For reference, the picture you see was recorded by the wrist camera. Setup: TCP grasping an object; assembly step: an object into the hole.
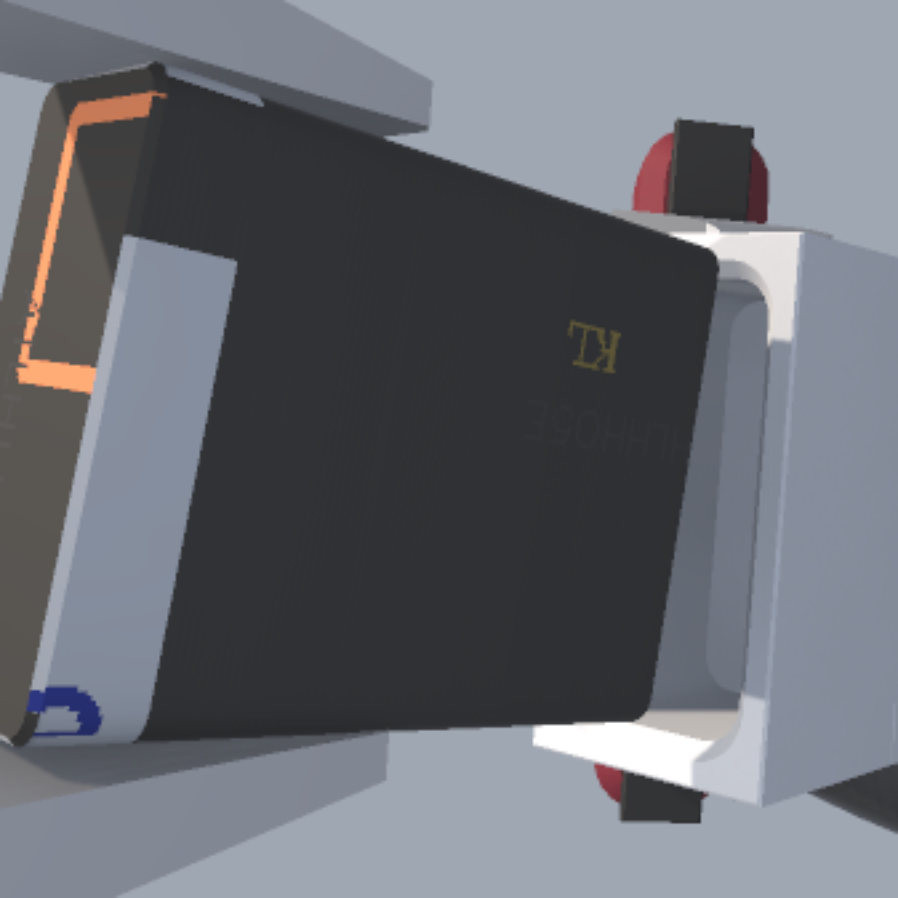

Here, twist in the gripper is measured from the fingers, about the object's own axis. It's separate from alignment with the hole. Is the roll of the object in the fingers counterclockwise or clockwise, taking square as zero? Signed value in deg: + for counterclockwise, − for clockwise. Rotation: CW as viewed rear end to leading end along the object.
-3
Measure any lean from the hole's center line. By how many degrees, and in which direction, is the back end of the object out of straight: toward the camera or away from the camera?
5°, away from the camera
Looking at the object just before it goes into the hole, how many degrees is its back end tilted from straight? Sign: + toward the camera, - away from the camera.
-5°
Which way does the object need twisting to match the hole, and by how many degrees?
Counterclockwise, 2°
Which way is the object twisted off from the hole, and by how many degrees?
Clockwise, 2°
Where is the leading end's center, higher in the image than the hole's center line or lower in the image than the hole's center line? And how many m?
0.003 m higher
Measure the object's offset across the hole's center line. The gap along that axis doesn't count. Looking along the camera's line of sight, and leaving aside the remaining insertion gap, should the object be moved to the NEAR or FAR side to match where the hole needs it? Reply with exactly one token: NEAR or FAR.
FAR
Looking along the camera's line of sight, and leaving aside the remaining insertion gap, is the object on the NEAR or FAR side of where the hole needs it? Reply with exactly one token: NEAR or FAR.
NEAR
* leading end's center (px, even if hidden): [621, 472]
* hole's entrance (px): [659, 501]
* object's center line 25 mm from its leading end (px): [428, 444]
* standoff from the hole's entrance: 0.013 m
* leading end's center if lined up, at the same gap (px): [581, 502]
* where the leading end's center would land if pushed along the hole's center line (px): [698, 474]
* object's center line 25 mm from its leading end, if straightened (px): [442, 470]
